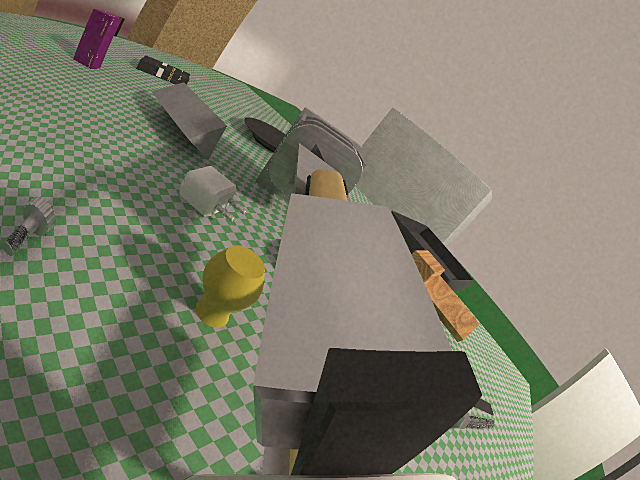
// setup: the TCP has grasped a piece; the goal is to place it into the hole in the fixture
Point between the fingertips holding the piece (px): (319, 220)
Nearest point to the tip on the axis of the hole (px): (313, 173)

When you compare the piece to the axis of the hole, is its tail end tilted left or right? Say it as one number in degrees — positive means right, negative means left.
3
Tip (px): (310, 169)

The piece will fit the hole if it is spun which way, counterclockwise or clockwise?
clockwise

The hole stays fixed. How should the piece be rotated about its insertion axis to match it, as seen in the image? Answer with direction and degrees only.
clockwise 27 degrees

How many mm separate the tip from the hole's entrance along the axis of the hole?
Hard to tell at this size: about 0 to 14 mm. A closer look would help.

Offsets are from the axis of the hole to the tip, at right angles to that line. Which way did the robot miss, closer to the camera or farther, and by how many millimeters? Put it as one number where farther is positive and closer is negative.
-3.3 mm

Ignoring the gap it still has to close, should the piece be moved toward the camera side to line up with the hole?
No
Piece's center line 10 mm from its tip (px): (310, 172)
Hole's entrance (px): (313, 172)
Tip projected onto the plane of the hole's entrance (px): (310, 168)
